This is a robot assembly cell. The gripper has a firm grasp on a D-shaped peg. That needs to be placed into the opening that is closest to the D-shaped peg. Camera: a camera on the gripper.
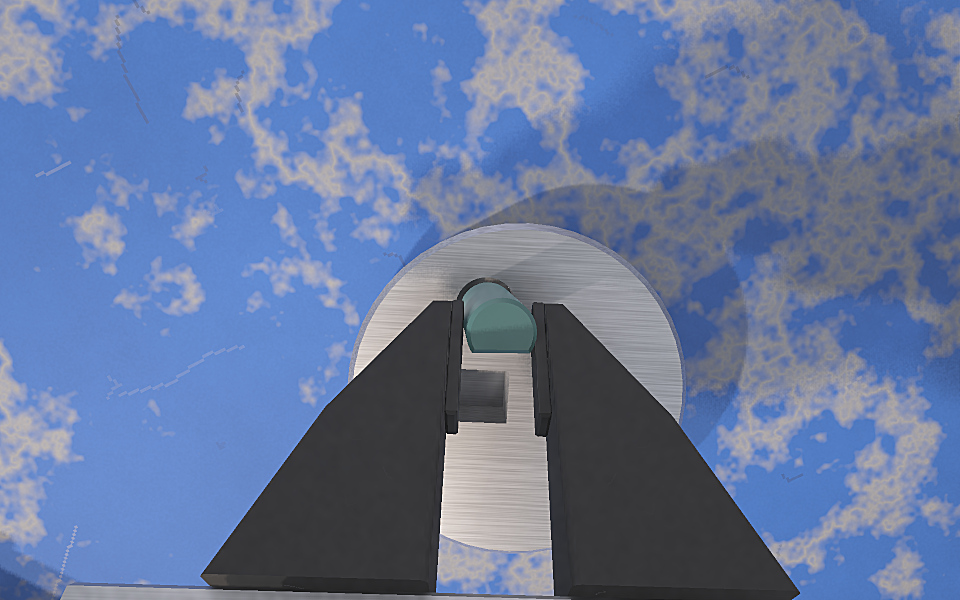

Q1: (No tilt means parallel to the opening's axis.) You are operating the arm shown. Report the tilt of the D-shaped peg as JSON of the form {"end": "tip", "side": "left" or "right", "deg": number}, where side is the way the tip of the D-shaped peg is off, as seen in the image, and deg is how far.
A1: {"end": "tip", "side": "left", "deg": 2}
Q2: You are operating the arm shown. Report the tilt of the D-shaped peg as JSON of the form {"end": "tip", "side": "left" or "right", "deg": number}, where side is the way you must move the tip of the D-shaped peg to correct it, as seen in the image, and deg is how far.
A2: {"end": "tip", "side": "right", "deg": 2}
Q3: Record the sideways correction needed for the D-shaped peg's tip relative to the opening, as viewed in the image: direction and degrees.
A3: Right, 2°
